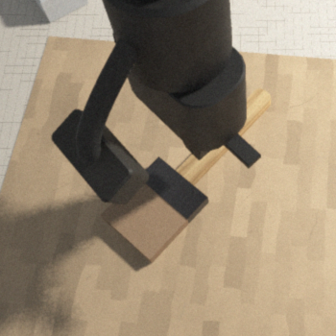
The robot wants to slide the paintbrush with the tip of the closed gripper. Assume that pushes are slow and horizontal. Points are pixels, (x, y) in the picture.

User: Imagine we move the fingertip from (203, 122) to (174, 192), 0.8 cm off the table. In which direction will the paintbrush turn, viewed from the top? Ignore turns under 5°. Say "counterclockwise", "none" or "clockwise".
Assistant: none
